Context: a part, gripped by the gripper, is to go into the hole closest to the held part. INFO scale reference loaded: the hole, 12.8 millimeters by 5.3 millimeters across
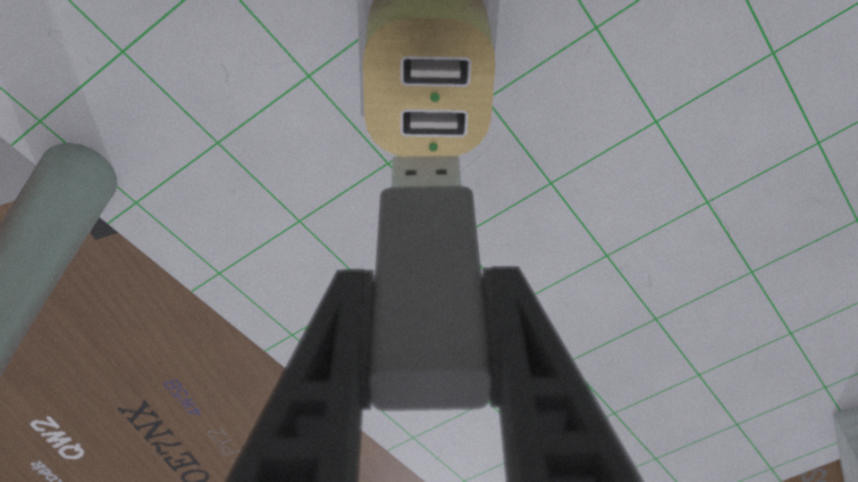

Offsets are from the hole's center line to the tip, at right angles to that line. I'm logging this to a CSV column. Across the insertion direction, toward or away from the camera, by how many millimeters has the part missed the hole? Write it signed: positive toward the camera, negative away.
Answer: 2.9
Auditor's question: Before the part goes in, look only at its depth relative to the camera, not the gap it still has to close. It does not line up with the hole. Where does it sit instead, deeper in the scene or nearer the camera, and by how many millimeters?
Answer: Nearer the camera, 2.9 mm
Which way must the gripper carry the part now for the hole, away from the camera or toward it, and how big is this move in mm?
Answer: Away from the camera, 2.9 mm.
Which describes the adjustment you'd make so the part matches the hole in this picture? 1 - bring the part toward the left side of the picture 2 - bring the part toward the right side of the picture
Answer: 2
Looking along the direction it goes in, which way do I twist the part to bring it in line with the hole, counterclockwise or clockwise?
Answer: Twist it 2° clockwise.
